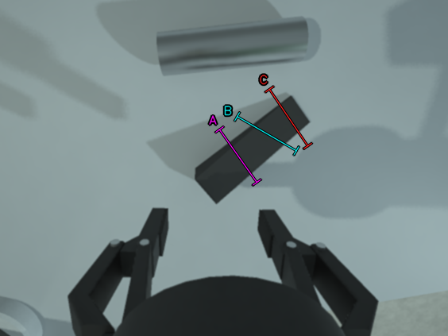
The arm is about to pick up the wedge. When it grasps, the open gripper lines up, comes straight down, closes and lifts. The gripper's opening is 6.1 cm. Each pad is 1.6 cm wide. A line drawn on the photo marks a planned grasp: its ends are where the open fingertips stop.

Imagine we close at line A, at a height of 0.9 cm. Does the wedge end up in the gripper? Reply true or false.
true
